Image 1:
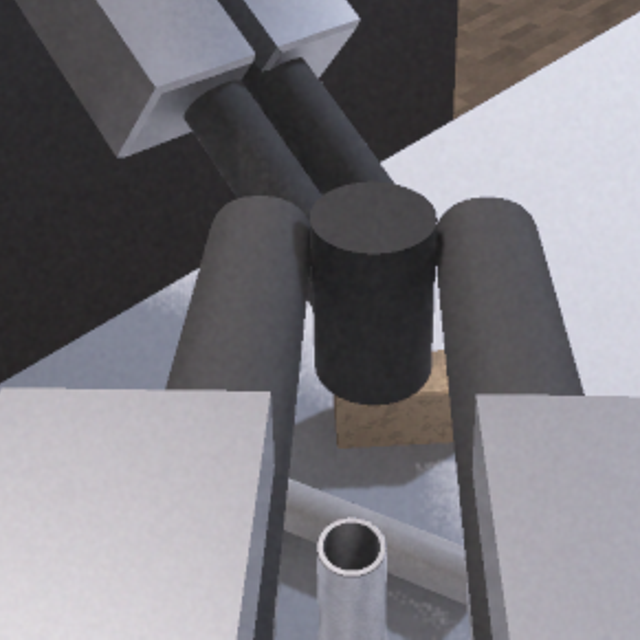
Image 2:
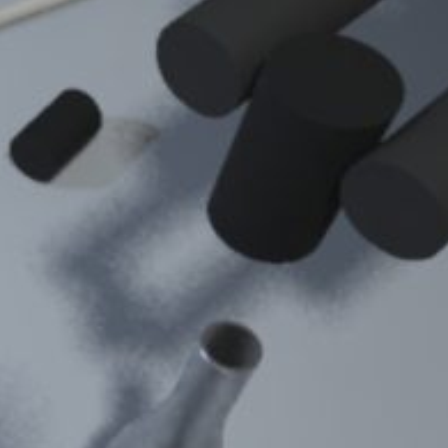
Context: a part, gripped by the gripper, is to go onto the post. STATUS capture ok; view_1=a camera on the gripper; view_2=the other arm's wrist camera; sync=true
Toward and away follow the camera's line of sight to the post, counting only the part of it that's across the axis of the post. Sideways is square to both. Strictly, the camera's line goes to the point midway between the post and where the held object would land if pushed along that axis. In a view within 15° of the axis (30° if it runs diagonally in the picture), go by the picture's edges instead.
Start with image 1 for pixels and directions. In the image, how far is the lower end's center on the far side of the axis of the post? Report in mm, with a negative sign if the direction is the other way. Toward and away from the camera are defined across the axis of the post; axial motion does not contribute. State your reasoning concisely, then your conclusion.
Image 1: lower end at [373, 364], post at [351, 546]
Image 2: lower end at [264, 218], post at [231, 345]
Let g be the gap along the axis, d the offset away from image 1's camera, and s the offset to the right in image 1
s ≈ 3.1 mm
In image 1 it looks 22.3 mm out along the axis: 0.63 g + 0.78 d - 0.01 s = 22.3
In image 2 it looks 16.9 mm out along the axis: 0.62 g - 0.75 d + 0.23 s = 16.9
Solving: g = 30.7 mm, d = 3.8 mm
Final answer: 3.8
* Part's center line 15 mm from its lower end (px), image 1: [373, 274]
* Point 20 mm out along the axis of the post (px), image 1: [350, 445]
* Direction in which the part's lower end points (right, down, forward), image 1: [0.02, 0.88, 0.48]
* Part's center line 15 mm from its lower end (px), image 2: [305, 136]
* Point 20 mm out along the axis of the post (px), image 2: [273, 268]
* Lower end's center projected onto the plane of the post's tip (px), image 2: [201, 346]
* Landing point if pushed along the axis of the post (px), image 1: [372, 524]
